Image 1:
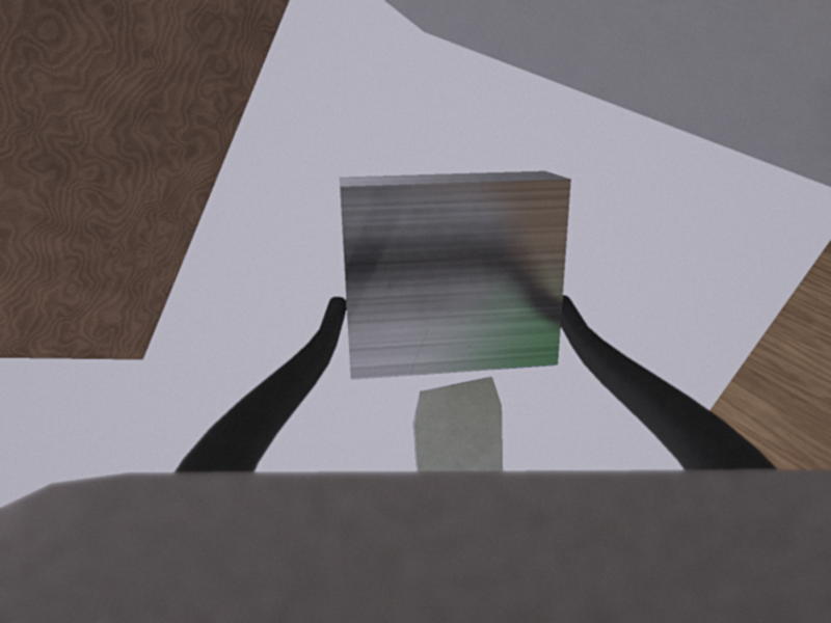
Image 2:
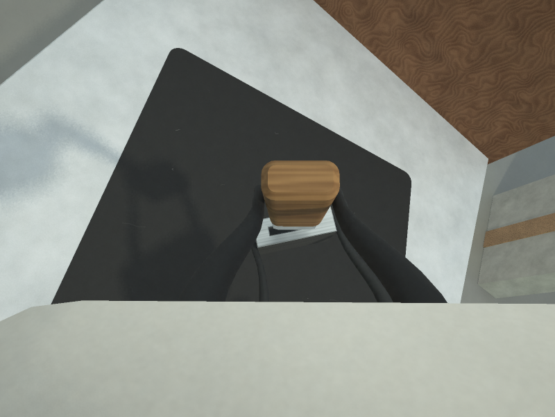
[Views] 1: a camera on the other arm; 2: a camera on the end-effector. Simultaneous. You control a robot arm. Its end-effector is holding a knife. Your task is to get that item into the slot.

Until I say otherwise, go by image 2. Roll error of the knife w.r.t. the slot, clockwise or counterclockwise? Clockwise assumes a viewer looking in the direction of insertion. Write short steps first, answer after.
Across its tip, its midline runs from [277, 228] to [309, 229]
Matched to the slot, that would run from [278, 232] to [309, 225]
So it's rolled about 12° clockwise
Answer: Clockwise

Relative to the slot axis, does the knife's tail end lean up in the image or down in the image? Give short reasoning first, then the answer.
Tip at [293, 229]
50 mm back along its center line: [295, 215]
If it were straight, that would be at [299, 210]
The difference has a component of 4.8 px down in the image
At about 2.21 px/mm, that's 4.8 / 2.21 = 2.2 mm
Its tail end leans asin(2.2 / 50) = 3° that way, so its tip points up in the image
Answer: Down

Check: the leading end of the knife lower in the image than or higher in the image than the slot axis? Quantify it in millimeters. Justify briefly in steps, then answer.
Tip at [293, 229], slot at [291, 226]
Gap along the axis ≈ 5.4 mm
Pushed straight in, it lands at [293, 230]
Its miss has a component of 3.8 px down in the image
Scale that way ≈ 1.7 px/mm
Offset = 3.8 / 1.7 = 2.2 mm
Answer: Lower, 2.2 mm

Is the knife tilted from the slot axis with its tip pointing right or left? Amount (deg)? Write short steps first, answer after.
Tip at [293, 229]
50 mm back along its center line: [295, 215]
If it were straight, that would be at [299, 210]
The difference has a component of 3.7 px left
At about 2.25 px/mm, that's 3.7 / 2.25 = 1.6 mm
Its tail end leans asin(1.6 / 50) = 2° that way, so its tip points right
Answer: Right, 2°

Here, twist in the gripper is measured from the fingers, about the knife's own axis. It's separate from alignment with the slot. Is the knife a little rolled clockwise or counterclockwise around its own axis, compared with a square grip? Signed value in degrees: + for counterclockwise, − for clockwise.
0

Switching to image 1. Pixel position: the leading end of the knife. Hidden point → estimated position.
[456, 384]

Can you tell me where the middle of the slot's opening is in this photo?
[457, 358]

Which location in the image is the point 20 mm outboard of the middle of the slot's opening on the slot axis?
[457, 432]

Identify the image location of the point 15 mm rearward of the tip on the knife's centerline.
[459, 440]

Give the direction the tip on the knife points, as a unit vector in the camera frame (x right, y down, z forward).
[-0.06, -0.95, -0.30]

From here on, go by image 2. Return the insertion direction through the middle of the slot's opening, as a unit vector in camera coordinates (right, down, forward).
[-0.01, 0.22, 0.98]

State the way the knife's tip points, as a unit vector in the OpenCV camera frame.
[0.02, 0.17, 0.98]

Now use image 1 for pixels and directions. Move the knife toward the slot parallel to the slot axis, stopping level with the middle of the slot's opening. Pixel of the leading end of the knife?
[457, 363]

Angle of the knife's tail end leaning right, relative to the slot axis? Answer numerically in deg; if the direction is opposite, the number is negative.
3
